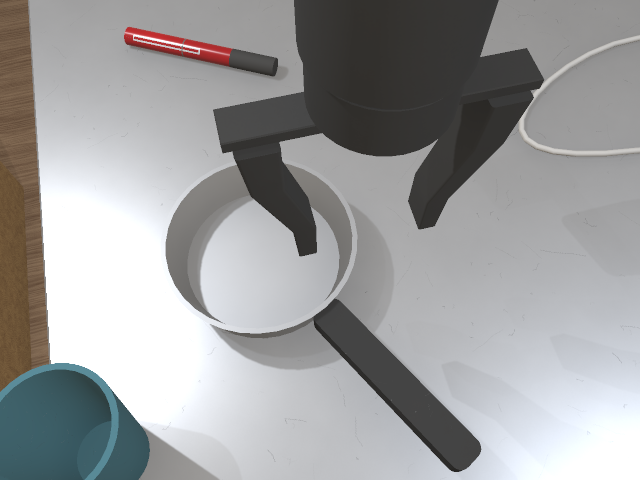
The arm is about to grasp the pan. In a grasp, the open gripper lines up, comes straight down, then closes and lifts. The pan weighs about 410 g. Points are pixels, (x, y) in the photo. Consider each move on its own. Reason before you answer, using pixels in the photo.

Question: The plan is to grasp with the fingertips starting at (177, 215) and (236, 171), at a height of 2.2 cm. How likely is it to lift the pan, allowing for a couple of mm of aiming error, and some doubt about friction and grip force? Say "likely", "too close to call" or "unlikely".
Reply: Way in: a finger hits the pan at (174, 206).
Answer: unlikely

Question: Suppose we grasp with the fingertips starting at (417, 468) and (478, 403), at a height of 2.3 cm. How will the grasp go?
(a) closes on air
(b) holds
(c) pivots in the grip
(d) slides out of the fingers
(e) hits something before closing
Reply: Way in: clear.
The fingers overlap it by 1.0 cm from their tips.
Width at the pads: 2.1 cm
Once gripped, the pads press on it head-on.
Weight: about 410 g
Center of mass: (272, 263), 16.6 cm horizontally from the middle of where it's gripped
That's more twist than the pads can resist.
Answer: c
